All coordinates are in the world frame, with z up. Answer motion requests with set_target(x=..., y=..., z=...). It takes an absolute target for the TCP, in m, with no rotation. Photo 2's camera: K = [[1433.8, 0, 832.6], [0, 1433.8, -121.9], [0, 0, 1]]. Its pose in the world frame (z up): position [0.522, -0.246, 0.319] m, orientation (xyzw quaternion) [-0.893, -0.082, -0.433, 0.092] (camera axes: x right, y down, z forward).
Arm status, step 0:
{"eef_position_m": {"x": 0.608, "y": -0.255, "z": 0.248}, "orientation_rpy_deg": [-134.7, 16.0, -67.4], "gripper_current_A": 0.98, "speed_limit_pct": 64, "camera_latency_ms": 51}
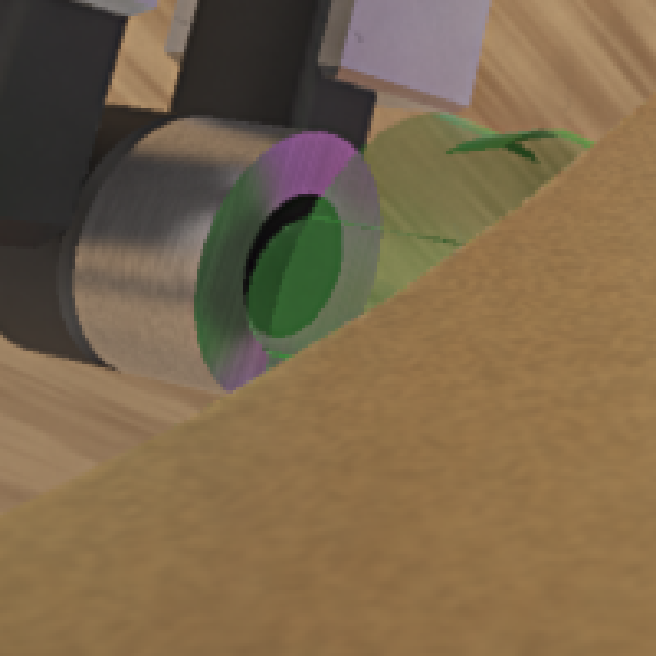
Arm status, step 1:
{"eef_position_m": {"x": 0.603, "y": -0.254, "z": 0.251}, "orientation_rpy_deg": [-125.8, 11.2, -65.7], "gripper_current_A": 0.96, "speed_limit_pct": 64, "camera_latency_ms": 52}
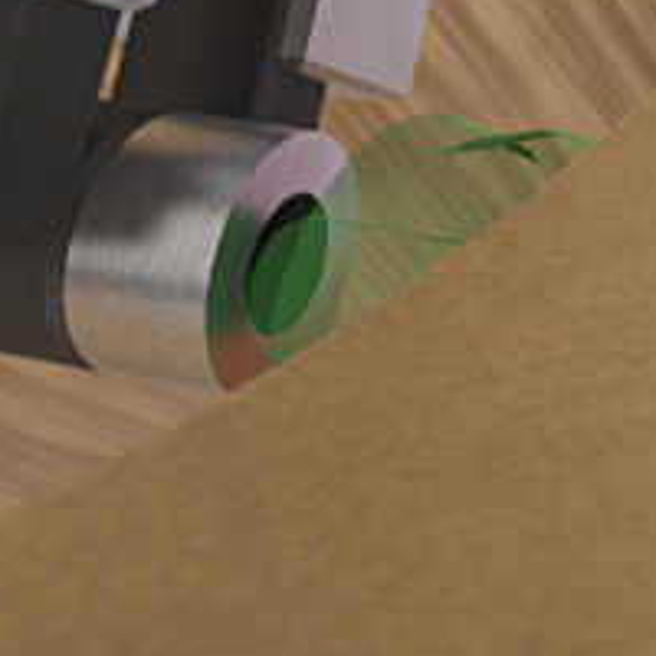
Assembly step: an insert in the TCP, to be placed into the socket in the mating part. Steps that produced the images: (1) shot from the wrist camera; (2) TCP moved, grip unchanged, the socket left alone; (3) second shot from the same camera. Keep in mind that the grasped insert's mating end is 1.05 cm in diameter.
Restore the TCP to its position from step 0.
set_target(x=0.608, y=-0.255, z=0.248)
